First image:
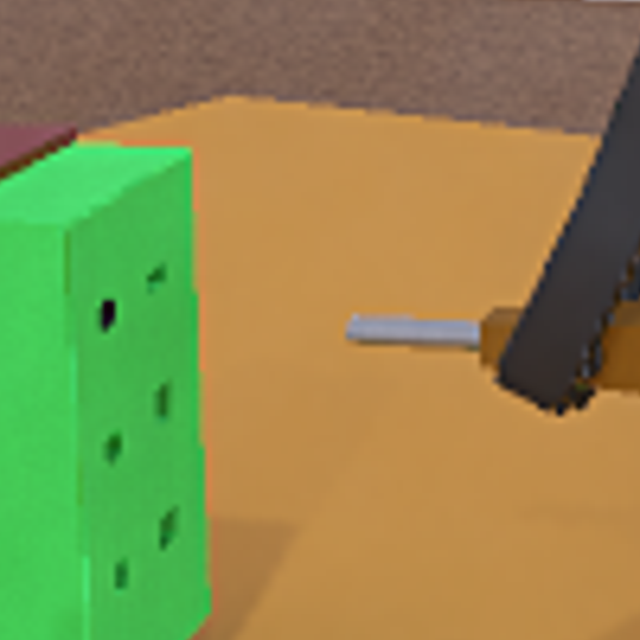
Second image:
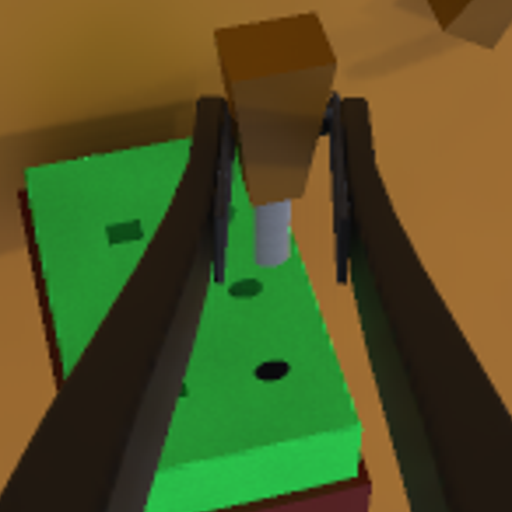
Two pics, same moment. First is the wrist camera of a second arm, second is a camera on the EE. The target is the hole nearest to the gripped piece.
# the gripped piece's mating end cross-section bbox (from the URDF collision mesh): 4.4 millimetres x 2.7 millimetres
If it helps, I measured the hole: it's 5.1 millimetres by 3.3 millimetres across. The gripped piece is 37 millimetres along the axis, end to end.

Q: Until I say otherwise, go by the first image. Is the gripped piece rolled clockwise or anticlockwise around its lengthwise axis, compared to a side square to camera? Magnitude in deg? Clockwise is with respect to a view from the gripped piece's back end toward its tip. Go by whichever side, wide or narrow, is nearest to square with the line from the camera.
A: Hard to tell from this view: somewhere between 6 deg anticlockwise and 72 deg anticlockwise. A closer look or another angle would help.
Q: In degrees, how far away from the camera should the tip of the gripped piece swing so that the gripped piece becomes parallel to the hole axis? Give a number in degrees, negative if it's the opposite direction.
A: 0
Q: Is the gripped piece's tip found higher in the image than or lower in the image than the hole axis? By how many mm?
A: 0.0 mm
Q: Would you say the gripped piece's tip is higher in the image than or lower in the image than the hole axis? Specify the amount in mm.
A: 0.0 mm
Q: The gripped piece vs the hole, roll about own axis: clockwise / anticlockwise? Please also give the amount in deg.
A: Can't tell exactly from this view: somewhere between 8 deg clockwise and 23 deg anticlockwise. A closer look or another angle would help.
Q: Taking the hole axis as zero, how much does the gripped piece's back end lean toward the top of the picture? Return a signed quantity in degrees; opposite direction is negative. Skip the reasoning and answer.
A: 0
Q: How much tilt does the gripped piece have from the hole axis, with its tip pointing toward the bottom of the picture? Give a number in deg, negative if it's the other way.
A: 0
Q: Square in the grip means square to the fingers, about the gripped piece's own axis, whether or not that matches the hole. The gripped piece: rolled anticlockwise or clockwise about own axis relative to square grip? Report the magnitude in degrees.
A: Can't tell exactly from this view: somewhere between 10 deg anticlockwise and 41 deg anticlockwise. A closer look or another angle would help.
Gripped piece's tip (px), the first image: [352, 329]
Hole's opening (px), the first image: [107, 314]
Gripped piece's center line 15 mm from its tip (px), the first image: [501, 338]
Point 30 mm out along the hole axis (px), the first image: [391, 331]
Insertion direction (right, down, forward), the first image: [-0.96, -0.06, 0.26]
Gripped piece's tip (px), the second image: [271, 258]
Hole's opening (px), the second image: [272, 370]
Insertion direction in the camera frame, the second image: [-0.02, 0.72, 0.70]
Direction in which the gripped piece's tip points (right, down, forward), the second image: [-0.03, 0.72, 0.70]
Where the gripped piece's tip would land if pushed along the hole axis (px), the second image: [270, 370]
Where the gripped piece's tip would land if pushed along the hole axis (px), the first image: [107, 315]
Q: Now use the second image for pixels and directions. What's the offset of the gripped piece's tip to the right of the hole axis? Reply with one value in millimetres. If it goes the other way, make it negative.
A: -0.2
